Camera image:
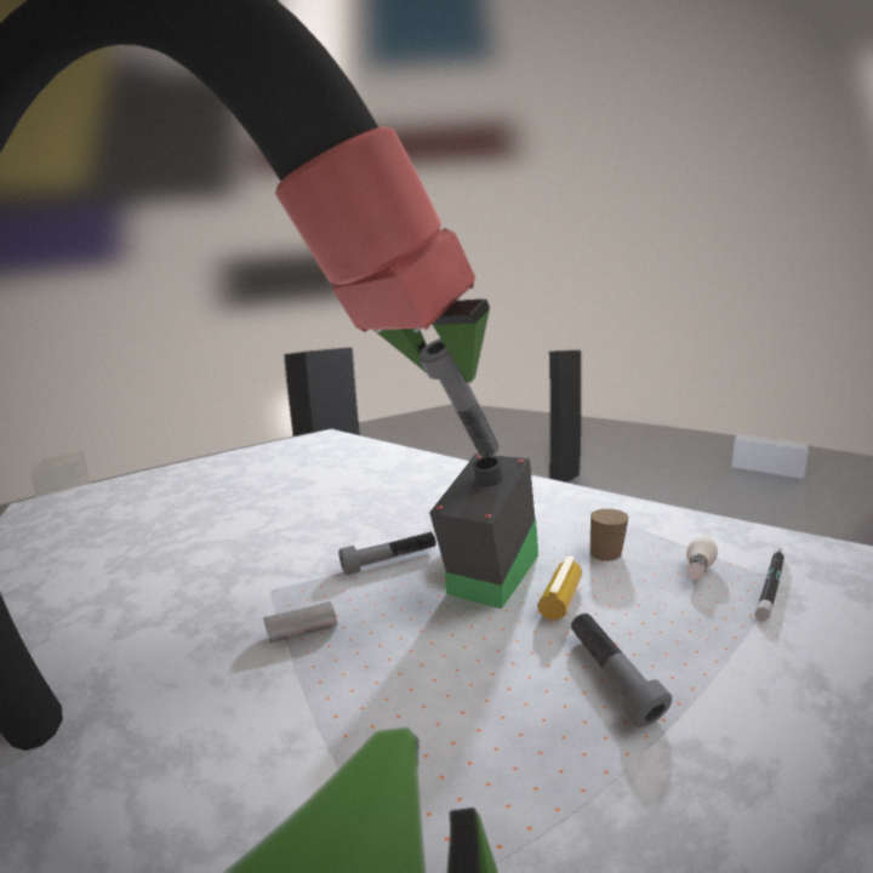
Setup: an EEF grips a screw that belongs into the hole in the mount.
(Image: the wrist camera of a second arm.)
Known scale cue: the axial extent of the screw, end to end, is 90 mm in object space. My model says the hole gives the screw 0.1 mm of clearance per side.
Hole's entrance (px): (486, 463)
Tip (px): (488, 449)
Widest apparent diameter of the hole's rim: 22 px
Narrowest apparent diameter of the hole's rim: 12 px
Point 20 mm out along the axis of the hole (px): (482, 439)
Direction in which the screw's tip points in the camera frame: [0.42, 0.68, 0.60]
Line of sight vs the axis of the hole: 58°
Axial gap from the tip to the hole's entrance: 8.9 mm
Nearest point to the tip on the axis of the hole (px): (484, 452)
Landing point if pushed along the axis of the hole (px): (490, 459)
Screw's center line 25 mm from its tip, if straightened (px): (483, 418)
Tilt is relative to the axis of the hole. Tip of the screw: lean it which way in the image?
Left
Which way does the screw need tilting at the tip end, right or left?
Left
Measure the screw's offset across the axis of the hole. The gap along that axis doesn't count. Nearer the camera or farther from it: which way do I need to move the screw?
Nearer the camera.
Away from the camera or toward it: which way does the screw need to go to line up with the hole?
toward
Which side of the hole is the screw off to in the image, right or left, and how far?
Right, 3.2 mm
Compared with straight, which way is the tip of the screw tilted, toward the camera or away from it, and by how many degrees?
Away from the camera, 13°
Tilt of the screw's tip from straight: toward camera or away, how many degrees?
Away, 13°
